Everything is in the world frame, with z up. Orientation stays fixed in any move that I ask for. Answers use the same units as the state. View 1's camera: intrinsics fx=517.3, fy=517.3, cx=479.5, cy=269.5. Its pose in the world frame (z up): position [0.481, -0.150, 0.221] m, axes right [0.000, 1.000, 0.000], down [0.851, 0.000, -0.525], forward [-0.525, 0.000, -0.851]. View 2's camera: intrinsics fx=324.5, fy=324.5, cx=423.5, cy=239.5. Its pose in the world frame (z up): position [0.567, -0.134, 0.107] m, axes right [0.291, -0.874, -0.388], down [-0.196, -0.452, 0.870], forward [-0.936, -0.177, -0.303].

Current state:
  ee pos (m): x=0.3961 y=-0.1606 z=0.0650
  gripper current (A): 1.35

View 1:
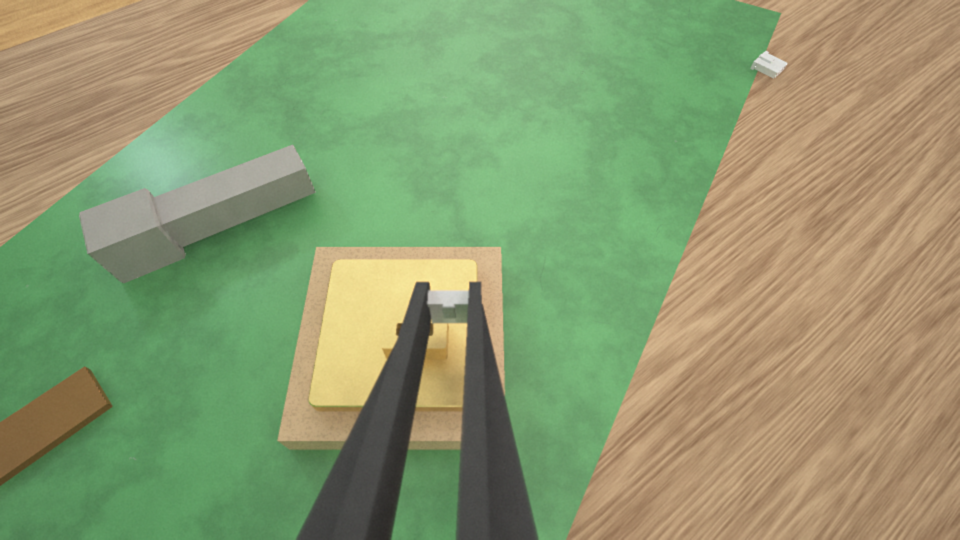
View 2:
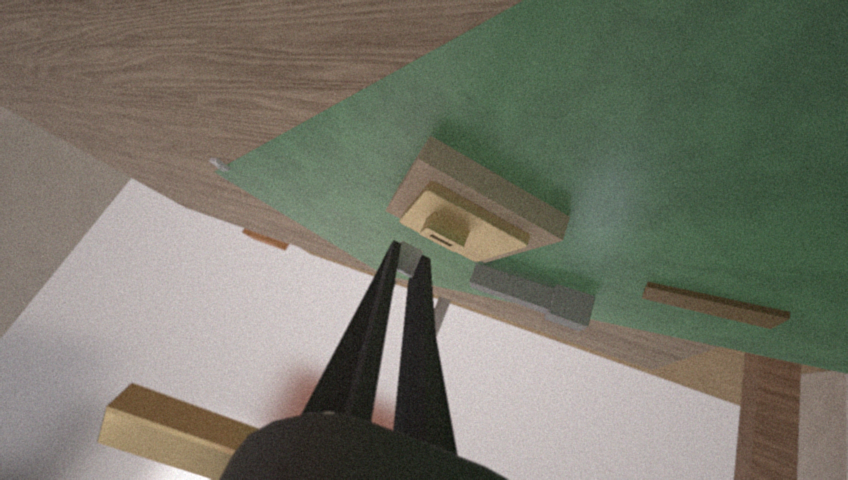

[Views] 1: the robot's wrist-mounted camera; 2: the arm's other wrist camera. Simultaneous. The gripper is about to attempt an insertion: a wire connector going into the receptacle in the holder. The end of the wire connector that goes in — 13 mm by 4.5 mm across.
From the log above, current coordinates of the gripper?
x=0.3961 y=-0.1606 z=0.0650
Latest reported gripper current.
1.35 A
